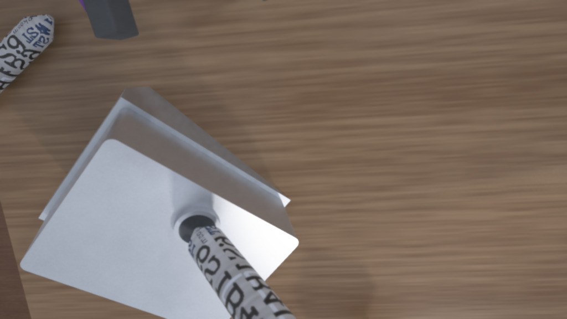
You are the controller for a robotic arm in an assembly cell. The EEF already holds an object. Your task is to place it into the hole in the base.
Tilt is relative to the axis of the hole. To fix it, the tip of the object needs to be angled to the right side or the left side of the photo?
It needs to be angled to the right side.
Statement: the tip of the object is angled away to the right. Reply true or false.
false
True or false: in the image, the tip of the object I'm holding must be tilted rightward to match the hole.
True
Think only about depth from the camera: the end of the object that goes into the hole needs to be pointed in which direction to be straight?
Toward the camera
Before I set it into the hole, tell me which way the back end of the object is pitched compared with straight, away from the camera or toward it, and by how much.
Toward the camera by 3°
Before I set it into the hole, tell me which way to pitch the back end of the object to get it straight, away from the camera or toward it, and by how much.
Away from the camera by 3°
